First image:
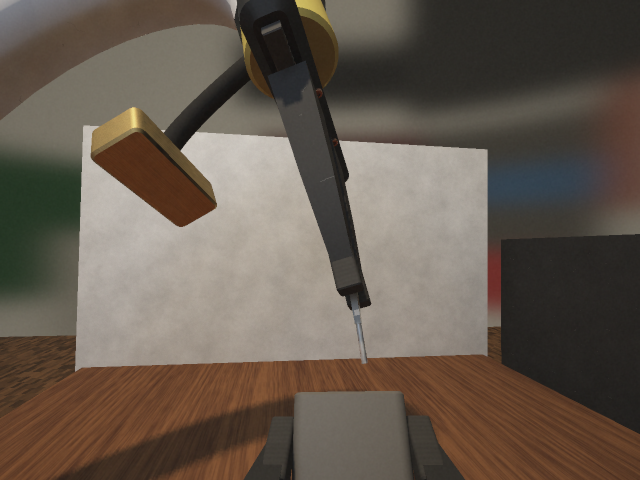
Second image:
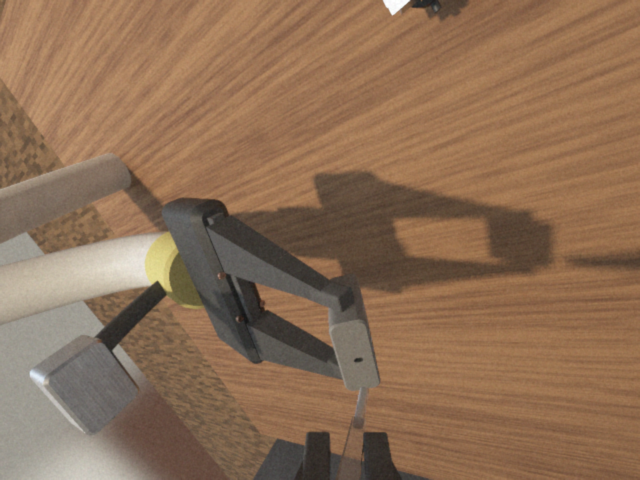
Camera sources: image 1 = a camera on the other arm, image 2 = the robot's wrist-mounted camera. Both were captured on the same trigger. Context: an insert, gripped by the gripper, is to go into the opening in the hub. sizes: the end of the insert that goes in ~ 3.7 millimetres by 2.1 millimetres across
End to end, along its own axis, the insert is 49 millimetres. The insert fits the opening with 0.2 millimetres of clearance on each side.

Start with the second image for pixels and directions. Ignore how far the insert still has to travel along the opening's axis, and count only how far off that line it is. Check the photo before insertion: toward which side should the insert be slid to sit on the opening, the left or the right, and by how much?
The left, 0.8 mm
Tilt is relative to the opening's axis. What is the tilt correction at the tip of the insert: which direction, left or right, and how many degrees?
Left, 14°
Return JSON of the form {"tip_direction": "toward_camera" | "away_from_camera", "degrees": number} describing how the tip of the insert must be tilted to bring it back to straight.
{"tip_direction": "toward_camera", "degrees": 5}
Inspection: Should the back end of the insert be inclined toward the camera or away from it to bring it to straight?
The back end should be inclined 5° away from the camera.
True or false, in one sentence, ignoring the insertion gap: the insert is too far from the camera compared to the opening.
True, it is too far from the camera.
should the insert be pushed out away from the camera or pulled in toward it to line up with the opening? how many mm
pulled in toward the camera, 5.4 mm
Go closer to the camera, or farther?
Closer.
